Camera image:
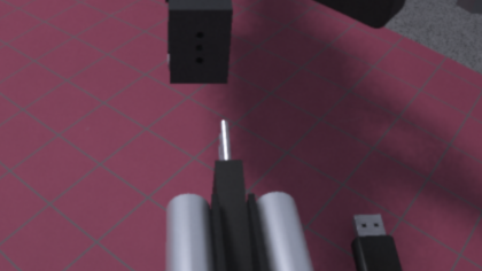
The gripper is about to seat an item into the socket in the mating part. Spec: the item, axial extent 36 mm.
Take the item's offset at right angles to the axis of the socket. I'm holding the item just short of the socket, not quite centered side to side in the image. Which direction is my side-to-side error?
Rightward.

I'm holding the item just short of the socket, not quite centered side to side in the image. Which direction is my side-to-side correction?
Leftward.

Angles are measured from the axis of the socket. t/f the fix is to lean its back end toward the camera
true

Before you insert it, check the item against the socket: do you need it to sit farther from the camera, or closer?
Farther

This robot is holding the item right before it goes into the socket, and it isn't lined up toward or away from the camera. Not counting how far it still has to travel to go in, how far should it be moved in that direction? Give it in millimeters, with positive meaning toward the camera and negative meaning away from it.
-1.6 mm
